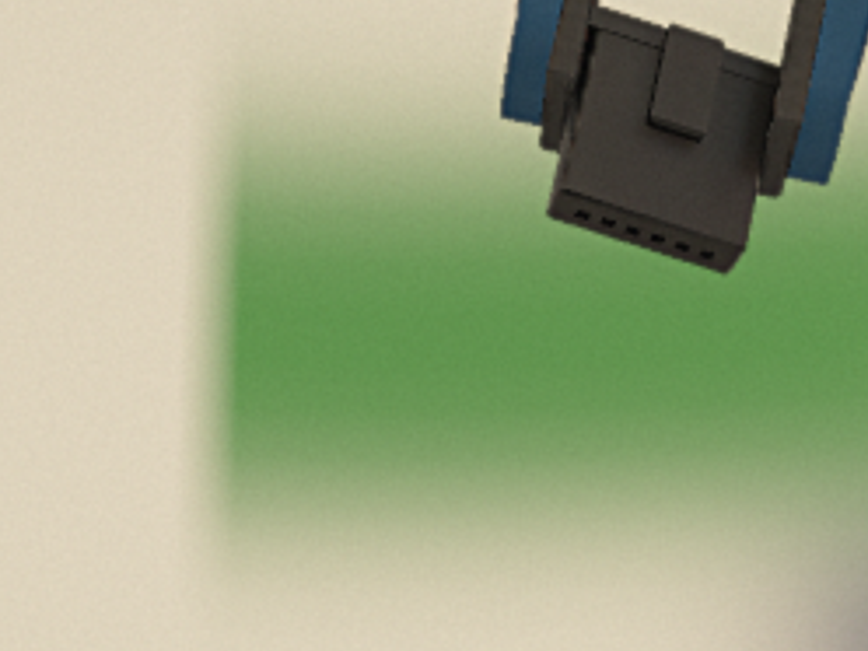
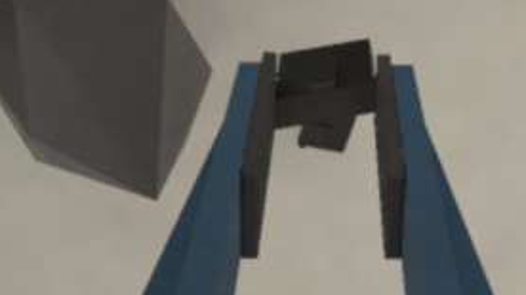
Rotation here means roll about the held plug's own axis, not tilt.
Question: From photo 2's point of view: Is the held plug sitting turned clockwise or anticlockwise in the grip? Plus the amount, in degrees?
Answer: Anticlockwise, 12°

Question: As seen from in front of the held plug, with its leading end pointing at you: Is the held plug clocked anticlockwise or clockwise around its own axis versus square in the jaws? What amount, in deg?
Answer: Clockwise, 12°

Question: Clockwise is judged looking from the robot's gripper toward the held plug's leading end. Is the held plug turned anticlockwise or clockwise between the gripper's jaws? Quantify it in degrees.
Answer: Anticlockwise, 12°
